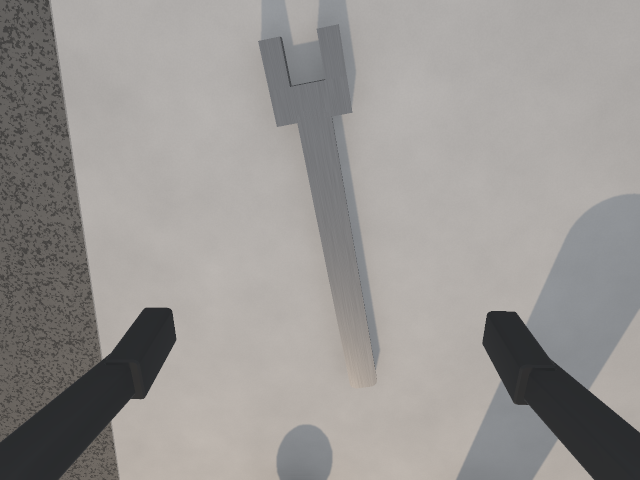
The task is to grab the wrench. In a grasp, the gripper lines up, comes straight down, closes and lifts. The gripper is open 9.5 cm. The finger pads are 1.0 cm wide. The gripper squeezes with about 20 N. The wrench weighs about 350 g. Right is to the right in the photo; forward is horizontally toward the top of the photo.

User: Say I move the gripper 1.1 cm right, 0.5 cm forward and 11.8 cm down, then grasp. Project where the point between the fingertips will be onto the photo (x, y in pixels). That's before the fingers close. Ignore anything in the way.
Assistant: (349, 197)

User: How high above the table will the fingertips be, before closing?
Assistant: 0.8 cm

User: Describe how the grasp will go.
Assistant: It's held firmly, and lifts cleanly.

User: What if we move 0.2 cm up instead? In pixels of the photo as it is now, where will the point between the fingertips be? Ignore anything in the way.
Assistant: (328, 329)

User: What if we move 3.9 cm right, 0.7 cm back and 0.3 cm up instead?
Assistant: (457, 352)

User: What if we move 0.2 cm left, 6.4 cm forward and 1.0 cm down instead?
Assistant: (323, 107)

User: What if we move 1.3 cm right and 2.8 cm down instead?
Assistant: (363, 283)
